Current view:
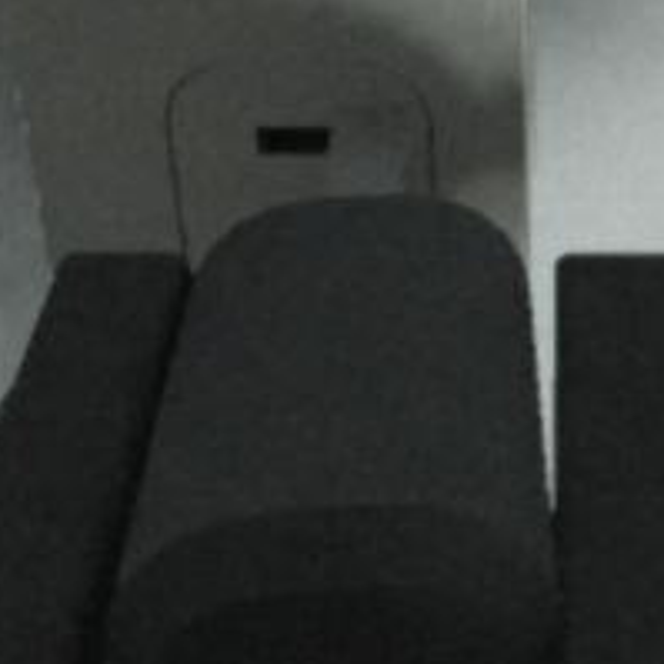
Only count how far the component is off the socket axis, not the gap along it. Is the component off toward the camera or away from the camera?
toward the camera
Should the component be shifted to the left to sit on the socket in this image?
Yes
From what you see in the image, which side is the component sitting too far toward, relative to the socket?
The right
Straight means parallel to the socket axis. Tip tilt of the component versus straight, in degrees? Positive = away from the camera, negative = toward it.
+4°
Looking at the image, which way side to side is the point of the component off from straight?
Left
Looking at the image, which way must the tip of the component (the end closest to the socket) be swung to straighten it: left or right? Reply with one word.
right
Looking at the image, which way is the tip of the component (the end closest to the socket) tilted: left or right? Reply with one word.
left
